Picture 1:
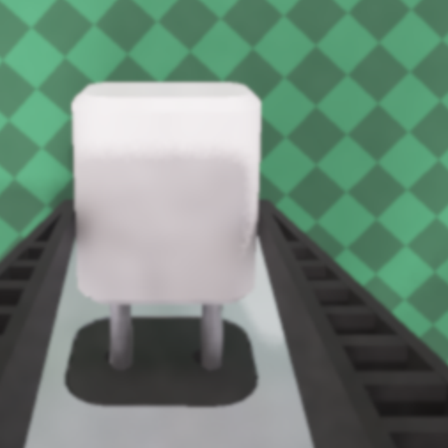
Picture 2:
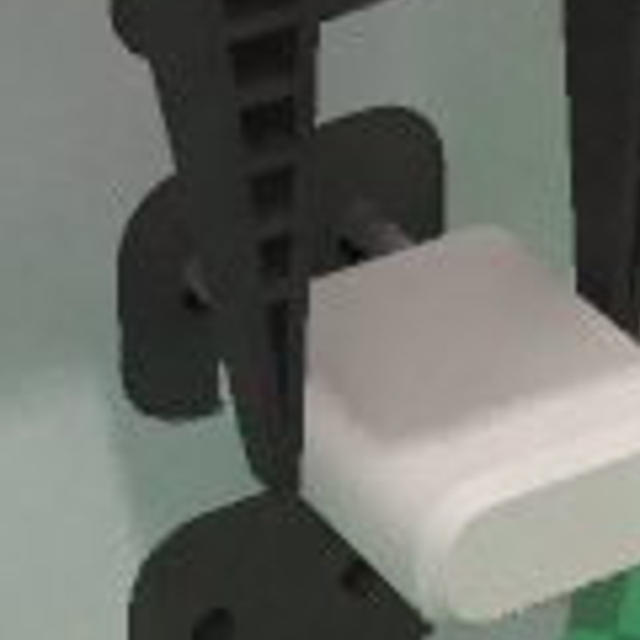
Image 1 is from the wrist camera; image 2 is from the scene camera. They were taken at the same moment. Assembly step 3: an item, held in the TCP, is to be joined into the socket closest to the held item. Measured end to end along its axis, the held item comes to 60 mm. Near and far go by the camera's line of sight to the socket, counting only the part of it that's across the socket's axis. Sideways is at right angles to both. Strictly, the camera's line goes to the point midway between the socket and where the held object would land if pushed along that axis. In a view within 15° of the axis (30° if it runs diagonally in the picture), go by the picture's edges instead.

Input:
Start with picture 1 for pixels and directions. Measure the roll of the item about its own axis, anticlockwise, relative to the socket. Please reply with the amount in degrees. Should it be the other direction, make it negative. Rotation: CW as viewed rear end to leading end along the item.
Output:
0
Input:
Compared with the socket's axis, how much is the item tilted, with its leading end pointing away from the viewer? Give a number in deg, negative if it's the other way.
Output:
0
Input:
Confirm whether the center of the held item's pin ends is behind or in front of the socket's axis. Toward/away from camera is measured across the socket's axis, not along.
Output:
In front
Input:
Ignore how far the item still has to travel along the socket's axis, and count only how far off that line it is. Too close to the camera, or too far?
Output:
Too close.
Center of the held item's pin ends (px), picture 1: [166, 365]
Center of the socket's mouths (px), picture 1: [161, 356]
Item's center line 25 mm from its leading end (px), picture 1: [166, 256]
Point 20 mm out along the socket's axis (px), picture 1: [161, 271]
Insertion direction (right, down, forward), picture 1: [0.00, 0.98, 0.19]
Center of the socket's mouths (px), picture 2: [284, 264]
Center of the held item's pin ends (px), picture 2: [275, 241]
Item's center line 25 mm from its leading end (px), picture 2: [398, 354]
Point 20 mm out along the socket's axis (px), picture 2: [381, 354]
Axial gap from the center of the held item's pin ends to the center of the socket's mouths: 0.1 mm
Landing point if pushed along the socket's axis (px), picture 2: [275, 240]
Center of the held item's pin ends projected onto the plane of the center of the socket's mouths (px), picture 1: [166, 366]
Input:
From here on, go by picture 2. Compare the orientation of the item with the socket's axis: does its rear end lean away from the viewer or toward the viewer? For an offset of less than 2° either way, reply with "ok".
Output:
ok
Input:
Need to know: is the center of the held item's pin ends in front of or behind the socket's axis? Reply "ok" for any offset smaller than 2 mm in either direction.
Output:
In front
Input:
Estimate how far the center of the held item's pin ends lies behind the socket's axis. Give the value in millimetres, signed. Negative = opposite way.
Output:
-3.3
